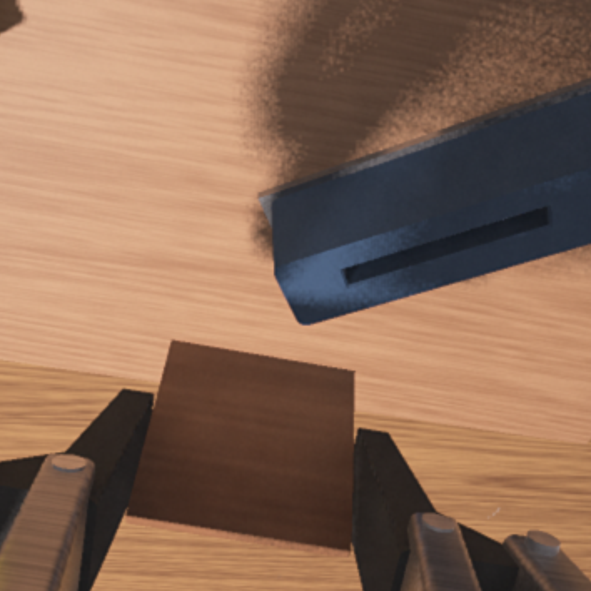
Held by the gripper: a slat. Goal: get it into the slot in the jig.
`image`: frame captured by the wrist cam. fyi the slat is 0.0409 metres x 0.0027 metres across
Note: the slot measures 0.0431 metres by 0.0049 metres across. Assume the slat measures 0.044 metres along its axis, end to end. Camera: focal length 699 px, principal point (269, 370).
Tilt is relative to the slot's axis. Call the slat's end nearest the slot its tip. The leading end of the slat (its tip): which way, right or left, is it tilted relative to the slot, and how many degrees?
Right, 7.1°
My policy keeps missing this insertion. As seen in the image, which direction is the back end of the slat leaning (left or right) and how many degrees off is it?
Left, 7.1 degrees
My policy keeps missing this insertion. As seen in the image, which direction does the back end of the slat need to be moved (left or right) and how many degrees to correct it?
Right, 7.1 degrees
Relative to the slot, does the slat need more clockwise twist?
No.
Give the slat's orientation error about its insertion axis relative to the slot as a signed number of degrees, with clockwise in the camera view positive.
29.3°
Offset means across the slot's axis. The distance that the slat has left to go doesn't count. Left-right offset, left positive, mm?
41.8 mm
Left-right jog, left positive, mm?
-41.8 mm
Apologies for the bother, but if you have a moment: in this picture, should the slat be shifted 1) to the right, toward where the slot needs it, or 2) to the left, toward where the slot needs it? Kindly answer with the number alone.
1
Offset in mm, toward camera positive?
-12.6 mm
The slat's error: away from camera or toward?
Away from the camera.
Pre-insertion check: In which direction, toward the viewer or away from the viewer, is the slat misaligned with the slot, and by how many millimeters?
Away from the viewer, 12.6 mm
